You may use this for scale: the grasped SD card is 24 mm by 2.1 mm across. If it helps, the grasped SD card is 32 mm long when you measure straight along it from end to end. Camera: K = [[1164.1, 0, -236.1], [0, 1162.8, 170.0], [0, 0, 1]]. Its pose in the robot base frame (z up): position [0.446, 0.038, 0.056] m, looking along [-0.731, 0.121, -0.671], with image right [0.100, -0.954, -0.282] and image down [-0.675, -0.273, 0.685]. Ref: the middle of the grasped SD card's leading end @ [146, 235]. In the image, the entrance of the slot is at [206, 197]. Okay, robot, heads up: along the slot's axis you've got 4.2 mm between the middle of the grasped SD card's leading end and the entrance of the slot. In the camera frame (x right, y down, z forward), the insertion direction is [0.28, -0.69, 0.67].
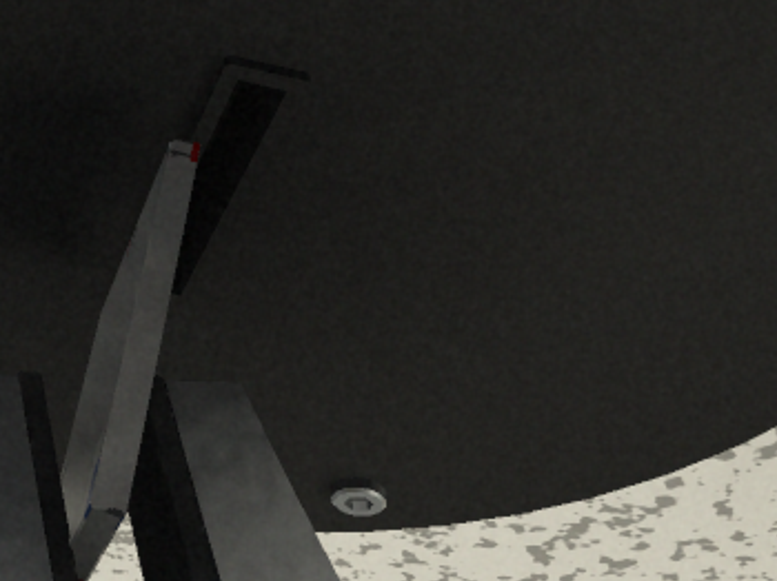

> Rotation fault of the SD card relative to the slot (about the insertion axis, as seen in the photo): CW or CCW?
CCW
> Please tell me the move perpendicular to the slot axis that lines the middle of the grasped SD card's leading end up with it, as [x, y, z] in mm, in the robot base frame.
[2.0, -4.2, 0.0]
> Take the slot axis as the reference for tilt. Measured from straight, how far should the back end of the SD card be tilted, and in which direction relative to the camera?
2°, toward the camera
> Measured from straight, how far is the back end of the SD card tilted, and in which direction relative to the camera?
2°, away from the camera
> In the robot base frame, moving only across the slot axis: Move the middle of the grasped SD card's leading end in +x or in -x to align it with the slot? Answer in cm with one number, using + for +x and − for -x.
0.2
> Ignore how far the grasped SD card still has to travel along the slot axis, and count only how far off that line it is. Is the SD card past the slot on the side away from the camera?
Yes
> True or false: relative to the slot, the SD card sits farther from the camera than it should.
True
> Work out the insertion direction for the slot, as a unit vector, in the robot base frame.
[0.00, 0.00, -1.00]
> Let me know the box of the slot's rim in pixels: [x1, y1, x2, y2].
[140, 79, 287, 295]
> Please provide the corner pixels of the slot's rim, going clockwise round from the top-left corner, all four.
[237, 79], [287, 90], [180, 295], [140, 285]
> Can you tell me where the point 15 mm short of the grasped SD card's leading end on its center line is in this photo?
[113, 381]
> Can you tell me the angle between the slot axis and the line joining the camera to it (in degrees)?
45
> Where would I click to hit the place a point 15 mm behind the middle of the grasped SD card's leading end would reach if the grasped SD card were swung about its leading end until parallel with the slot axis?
[134, 380]
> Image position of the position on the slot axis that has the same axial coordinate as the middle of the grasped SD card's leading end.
[205, 233]
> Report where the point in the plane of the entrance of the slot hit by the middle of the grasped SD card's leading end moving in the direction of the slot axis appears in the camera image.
[149, 199]
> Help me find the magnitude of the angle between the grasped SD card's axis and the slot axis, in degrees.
6
